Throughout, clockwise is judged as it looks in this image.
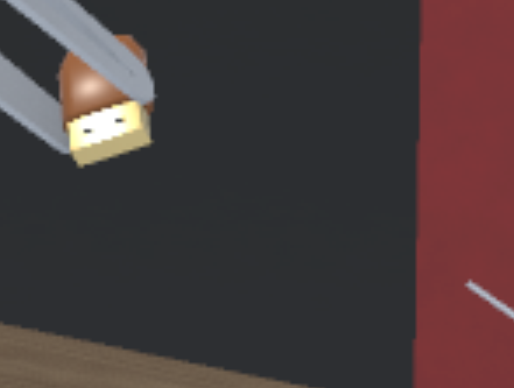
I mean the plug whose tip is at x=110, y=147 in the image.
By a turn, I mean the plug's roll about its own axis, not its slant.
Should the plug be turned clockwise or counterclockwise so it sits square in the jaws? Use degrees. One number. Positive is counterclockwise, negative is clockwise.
18

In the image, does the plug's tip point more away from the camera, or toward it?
toward
